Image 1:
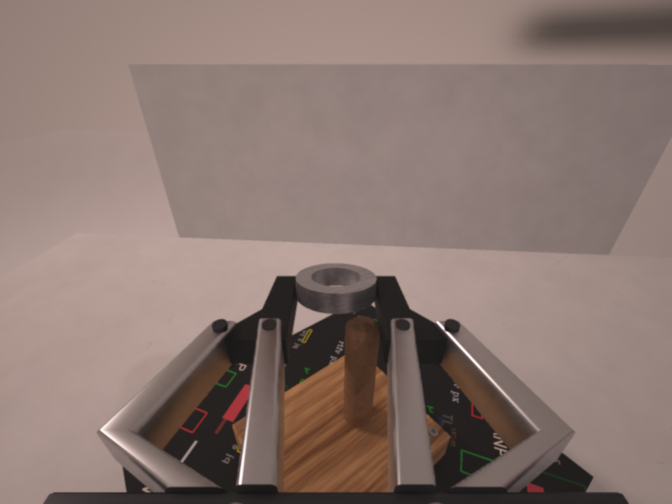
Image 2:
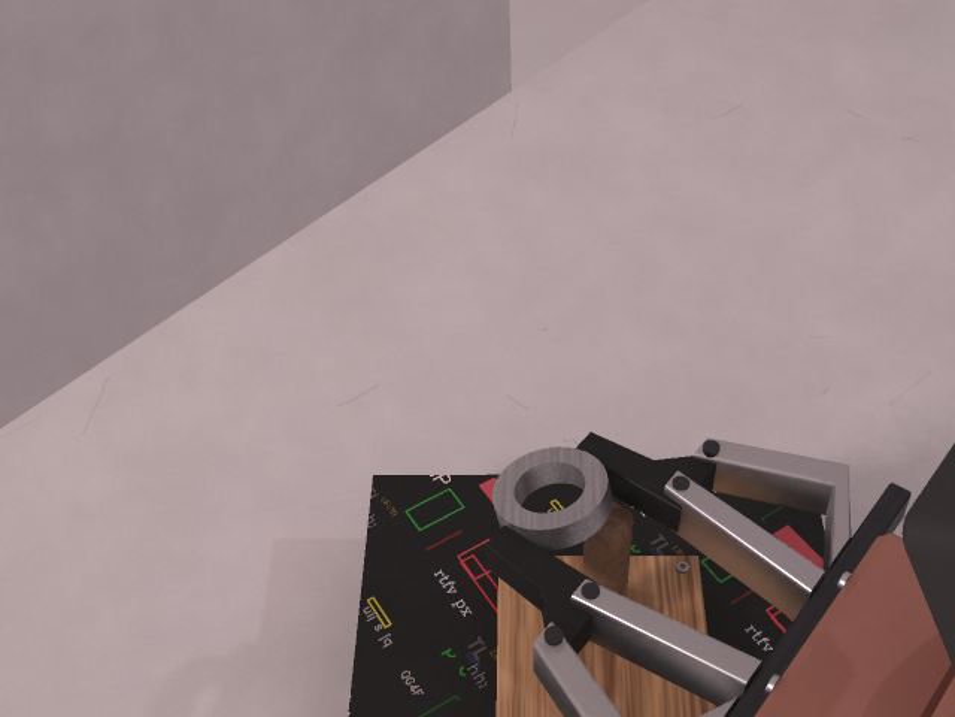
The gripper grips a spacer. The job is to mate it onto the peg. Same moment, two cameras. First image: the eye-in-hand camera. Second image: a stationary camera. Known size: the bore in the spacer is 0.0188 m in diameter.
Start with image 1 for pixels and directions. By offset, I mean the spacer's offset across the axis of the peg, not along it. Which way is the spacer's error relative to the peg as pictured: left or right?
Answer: Left
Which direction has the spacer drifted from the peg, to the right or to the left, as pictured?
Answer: It has drifted to the left.
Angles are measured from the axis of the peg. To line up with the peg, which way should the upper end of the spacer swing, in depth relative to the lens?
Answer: Toward the lens
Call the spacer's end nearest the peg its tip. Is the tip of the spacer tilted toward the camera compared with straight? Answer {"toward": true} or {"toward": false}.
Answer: {"toward": true}
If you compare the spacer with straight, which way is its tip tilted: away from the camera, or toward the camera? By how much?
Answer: Toward the camera, 14 degrees
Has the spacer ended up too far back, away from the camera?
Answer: Yes
